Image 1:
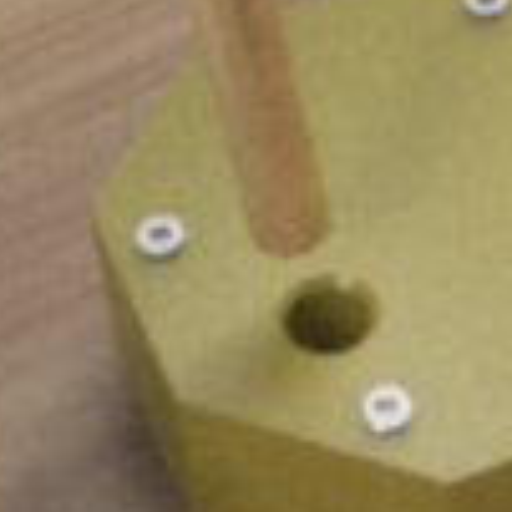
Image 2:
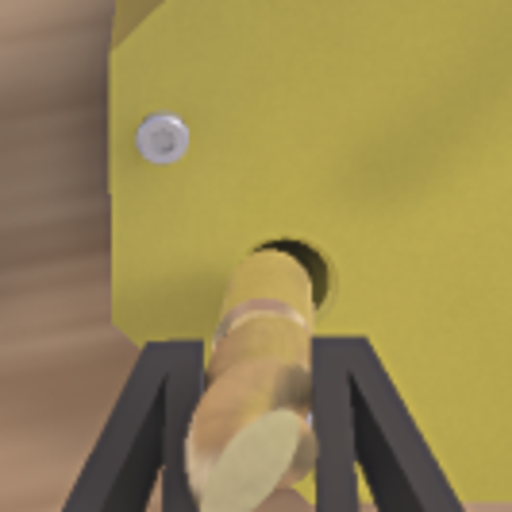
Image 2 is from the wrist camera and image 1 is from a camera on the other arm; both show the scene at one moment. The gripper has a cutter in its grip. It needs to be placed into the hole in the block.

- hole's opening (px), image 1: (328, 314)
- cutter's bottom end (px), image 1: (294, 240)
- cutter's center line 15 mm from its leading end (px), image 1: (262, 110)
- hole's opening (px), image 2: (285, 285)
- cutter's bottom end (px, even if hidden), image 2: (269, 293)
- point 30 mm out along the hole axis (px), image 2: (292, 445)
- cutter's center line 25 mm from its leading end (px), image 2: (265, 328)
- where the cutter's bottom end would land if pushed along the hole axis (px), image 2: (268, 252)
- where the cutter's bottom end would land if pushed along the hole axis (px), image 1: (299, 295)

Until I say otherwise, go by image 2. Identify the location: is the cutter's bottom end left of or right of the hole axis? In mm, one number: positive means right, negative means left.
-1.6

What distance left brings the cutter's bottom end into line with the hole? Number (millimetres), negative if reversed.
-1.6

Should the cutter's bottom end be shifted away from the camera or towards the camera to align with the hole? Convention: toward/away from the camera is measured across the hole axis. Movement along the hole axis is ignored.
away

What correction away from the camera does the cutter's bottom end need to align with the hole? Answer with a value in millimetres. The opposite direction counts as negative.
3.7

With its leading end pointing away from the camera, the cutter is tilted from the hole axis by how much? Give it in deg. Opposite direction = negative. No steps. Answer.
21

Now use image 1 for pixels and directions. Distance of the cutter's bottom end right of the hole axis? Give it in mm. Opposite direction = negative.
-2.8

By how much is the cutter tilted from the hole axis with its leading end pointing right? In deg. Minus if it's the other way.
8

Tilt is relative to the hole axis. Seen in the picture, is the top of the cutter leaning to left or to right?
left
